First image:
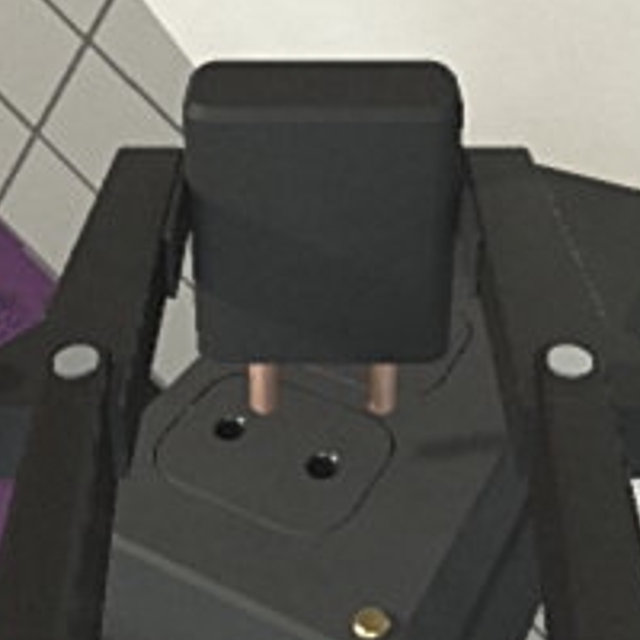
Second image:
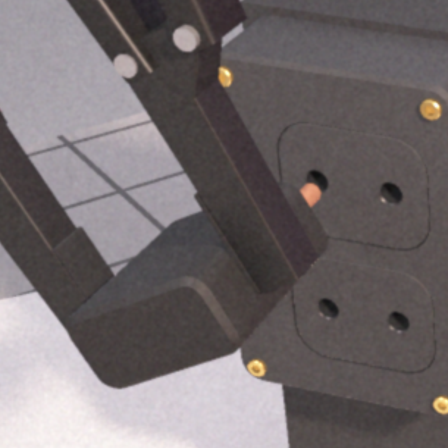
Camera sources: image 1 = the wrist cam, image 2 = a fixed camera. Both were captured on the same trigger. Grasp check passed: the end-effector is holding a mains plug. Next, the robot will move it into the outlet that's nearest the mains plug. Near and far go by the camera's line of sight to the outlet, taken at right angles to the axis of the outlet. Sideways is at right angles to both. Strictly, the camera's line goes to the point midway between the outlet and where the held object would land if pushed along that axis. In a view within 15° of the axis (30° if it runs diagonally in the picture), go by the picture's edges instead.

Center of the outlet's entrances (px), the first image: (274, 446)
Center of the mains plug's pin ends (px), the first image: (323, 406)
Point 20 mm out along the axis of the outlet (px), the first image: (272, 355)
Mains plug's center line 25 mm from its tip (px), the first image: (323, 278)
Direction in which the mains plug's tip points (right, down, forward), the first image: [0.00, 0.90, 0.44]
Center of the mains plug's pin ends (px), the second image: (280, 202)
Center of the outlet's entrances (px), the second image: (353, 187)
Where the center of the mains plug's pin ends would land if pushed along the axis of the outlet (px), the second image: (310, 172)
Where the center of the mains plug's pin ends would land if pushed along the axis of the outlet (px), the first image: (323, 477)
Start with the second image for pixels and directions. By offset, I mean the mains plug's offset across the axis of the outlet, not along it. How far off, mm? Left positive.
9.7 mm
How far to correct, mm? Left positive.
-9.7 mm
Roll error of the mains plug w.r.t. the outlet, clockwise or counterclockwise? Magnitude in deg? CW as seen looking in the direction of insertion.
Counterclockwise, 29°
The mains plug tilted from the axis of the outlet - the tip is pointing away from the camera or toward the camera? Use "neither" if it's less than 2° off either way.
neither
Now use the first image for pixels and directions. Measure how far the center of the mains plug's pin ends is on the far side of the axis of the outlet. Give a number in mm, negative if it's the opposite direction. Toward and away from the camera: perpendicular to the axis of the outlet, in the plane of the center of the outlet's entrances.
-7.4
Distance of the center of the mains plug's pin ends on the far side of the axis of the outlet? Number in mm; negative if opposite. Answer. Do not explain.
-7.4
